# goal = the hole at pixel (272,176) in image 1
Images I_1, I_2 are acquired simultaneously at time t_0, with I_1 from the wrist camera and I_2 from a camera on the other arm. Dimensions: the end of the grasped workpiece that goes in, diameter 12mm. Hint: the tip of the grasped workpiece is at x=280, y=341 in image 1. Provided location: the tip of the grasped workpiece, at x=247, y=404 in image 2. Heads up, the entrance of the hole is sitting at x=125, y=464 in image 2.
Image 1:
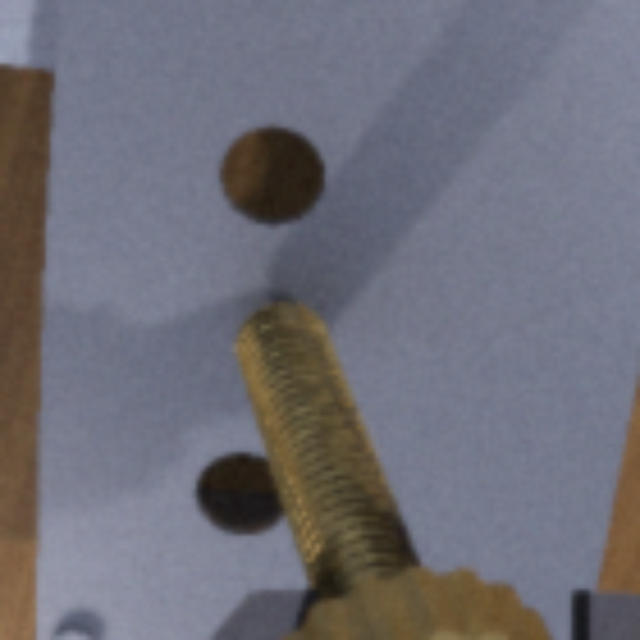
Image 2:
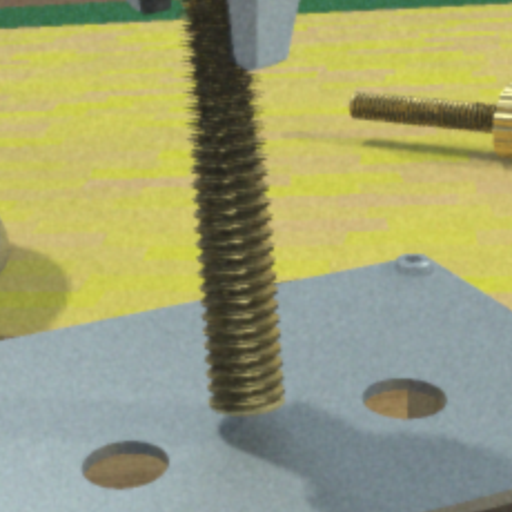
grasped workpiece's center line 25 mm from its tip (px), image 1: x=319, y=450
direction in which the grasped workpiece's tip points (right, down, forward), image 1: [-0.32, -0.46, 0.83]
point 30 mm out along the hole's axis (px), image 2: x=105, y=275
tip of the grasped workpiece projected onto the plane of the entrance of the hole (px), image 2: x=248, y=424
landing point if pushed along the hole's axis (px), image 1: x=281, y=329
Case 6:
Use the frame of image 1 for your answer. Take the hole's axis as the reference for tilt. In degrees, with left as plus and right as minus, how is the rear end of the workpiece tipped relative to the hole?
-12.0°
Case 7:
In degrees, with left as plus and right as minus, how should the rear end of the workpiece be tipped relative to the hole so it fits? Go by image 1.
+12.0°
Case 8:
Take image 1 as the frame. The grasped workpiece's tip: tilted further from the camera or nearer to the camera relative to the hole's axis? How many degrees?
3.3° nearer
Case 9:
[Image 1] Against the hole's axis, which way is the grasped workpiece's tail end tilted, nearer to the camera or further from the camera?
further
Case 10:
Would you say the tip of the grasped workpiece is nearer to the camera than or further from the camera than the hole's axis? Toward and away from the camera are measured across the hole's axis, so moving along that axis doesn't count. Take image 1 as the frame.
further
